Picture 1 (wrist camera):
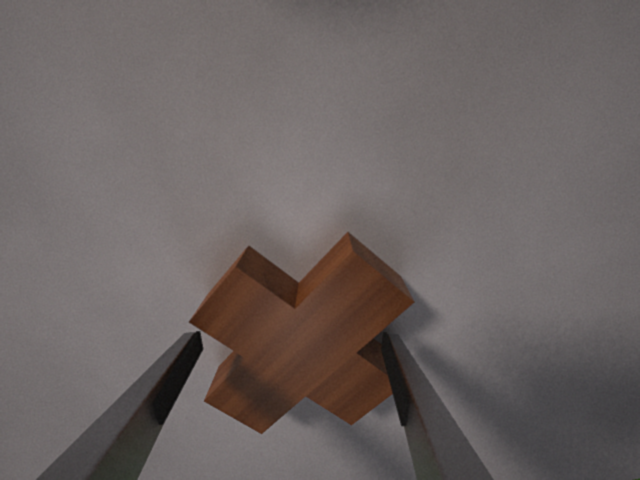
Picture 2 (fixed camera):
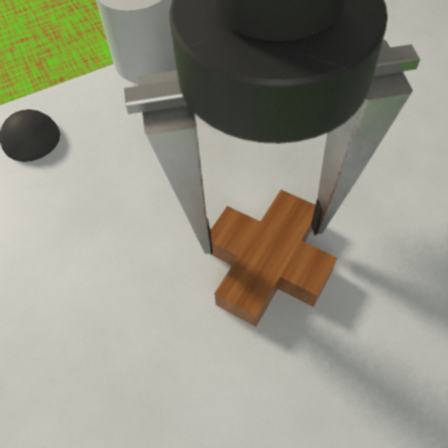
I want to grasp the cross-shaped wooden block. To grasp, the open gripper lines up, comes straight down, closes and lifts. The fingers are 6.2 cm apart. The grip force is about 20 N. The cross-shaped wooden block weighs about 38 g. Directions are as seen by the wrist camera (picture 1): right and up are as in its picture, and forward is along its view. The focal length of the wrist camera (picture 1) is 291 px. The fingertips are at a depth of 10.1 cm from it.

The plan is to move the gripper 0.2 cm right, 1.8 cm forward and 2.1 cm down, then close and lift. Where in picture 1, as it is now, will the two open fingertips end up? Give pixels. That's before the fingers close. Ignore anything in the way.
(224, 374) and (376, 375)

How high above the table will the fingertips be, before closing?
0.8 cm

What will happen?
A finger hits the cross-shaped wooden block on the way in.
